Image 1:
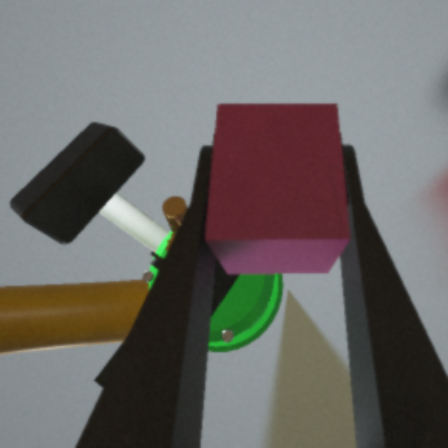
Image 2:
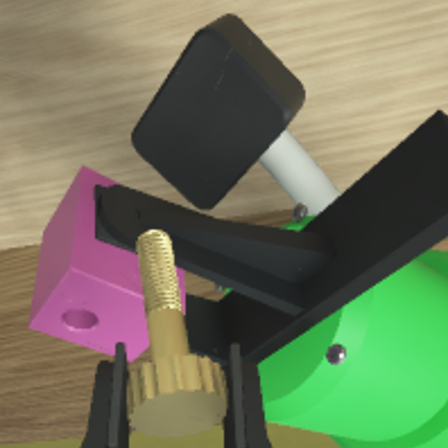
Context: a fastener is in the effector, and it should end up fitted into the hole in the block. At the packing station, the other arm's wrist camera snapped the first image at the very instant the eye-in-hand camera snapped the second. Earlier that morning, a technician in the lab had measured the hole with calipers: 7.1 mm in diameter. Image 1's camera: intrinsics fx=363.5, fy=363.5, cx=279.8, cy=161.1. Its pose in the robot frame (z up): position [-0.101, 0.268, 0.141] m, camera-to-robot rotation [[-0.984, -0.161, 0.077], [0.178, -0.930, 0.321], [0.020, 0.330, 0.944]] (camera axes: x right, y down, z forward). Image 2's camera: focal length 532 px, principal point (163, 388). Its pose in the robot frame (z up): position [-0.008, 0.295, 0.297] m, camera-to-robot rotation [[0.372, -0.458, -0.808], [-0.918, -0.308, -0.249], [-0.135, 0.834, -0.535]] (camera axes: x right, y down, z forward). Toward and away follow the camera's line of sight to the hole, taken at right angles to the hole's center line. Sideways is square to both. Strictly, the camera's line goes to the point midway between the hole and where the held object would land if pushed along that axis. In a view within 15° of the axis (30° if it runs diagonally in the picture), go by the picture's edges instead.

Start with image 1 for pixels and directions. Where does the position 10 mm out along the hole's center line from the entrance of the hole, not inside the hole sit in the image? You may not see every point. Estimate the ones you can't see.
(287, 214)
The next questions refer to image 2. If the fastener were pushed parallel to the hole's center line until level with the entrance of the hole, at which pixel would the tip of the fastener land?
(153, 240)
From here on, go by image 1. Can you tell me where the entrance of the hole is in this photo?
(288, 201)
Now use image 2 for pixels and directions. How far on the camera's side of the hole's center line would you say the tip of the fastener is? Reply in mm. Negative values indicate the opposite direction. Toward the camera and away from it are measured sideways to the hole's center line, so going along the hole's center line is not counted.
+24.8
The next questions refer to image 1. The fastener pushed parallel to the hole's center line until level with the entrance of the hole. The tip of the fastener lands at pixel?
(173, 205)
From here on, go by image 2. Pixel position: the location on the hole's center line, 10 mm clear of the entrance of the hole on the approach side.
(76, 361)
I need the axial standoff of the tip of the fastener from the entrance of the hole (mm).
0.5 mm
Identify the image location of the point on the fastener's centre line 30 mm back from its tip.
(176, 393)
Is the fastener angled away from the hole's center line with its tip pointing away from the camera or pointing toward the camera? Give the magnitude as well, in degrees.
Away, 1 deg
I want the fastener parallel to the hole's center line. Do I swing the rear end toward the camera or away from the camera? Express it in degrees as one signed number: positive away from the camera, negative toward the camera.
+1
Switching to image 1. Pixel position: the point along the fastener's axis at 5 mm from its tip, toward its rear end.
(177, 214)
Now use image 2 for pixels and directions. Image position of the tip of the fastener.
(153, 242)
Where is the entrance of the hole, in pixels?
(80, 321)
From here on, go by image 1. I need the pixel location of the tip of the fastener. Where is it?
(174, 206)
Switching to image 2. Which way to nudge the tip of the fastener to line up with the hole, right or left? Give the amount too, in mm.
Left, 12.7 mm
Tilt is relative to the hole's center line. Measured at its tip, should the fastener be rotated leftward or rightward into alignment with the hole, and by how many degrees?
Rightward, 7°
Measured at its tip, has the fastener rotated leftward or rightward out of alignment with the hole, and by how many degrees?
Leftward, 7°
